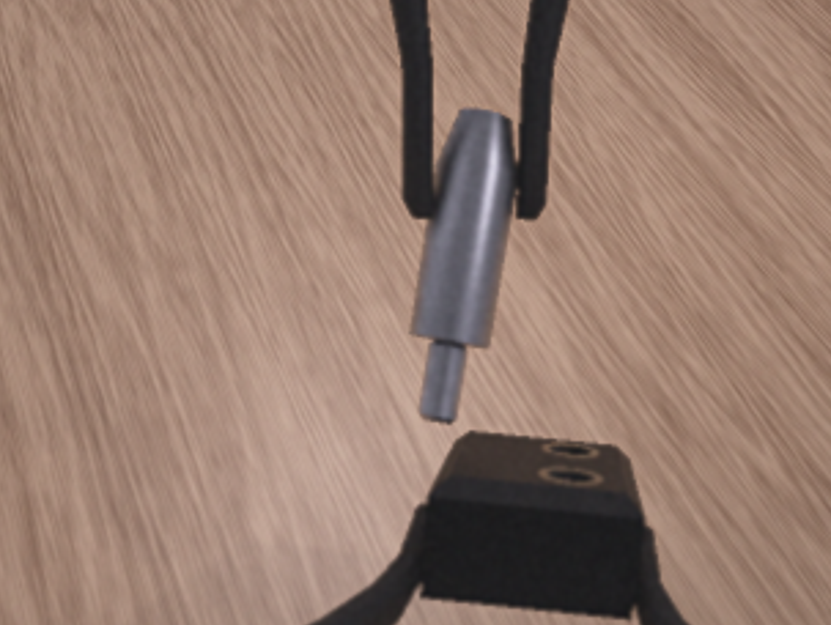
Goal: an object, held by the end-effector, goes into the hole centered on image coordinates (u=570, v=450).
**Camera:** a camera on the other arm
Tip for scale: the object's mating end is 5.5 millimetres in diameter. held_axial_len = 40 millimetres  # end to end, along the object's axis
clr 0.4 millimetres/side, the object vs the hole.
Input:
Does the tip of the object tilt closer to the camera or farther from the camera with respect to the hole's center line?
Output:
Closer

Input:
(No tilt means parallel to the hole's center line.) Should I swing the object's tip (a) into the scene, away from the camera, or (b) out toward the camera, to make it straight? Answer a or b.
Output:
a

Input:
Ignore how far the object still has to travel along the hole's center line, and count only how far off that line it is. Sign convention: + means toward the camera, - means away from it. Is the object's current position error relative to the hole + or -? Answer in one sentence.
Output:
The error is +.

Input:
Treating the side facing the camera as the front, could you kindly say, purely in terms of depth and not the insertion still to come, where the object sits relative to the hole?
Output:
In front of it

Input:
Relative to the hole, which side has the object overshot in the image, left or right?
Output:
Left

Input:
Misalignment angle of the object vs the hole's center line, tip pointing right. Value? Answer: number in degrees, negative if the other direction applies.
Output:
-5

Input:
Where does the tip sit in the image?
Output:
x=436, y=422

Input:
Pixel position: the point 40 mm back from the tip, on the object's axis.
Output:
x=485, y=118

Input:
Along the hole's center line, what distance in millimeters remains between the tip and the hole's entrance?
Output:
3.3 mm

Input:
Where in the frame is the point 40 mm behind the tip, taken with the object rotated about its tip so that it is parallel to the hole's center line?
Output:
x=457, y=103

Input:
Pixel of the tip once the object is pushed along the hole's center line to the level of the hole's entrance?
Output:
x=434, y=445

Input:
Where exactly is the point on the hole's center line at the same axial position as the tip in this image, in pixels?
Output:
x=572, y=427
